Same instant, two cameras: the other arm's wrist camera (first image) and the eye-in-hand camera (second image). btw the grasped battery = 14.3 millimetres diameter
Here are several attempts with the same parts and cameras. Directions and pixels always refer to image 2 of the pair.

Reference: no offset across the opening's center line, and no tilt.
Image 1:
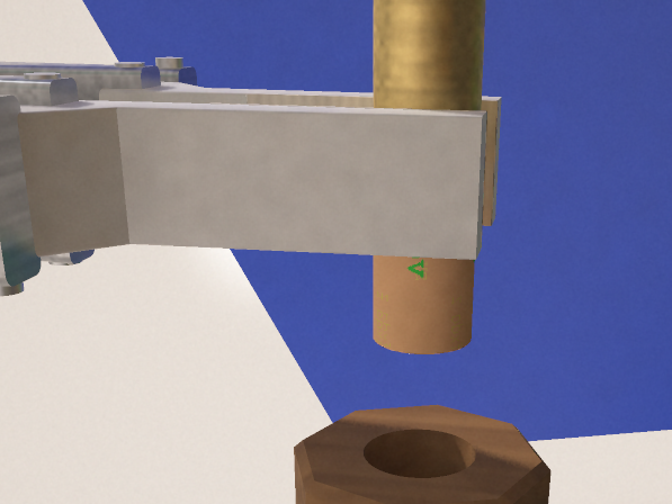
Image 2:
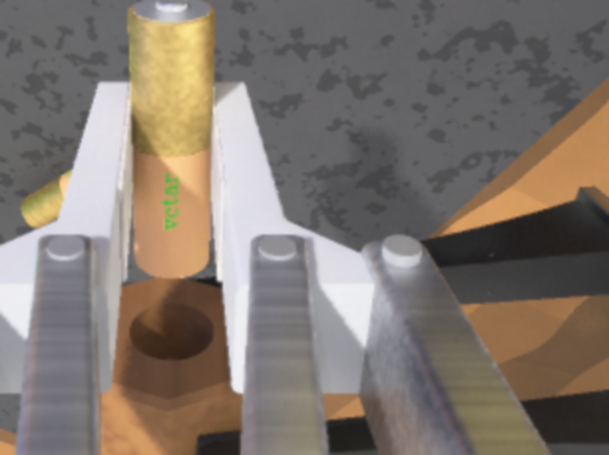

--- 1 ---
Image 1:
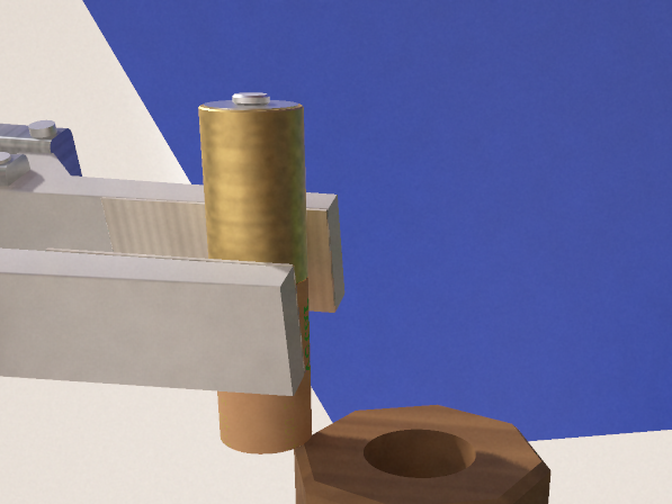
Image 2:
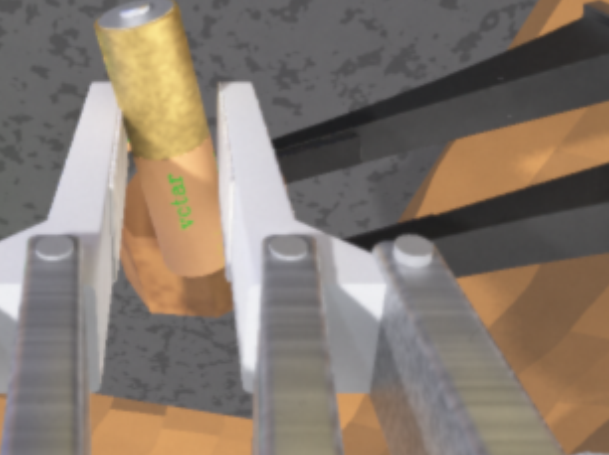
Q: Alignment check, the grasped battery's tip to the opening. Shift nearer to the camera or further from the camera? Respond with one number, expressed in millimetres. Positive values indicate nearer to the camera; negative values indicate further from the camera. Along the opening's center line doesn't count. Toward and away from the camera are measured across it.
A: -24.3
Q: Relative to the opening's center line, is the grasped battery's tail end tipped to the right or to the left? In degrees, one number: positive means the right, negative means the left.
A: 0
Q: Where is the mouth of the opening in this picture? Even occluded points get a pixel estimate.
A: [196, 189]
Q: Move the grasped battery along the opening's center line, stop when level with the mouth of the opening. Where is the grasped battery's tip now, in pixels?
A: [201, 255]
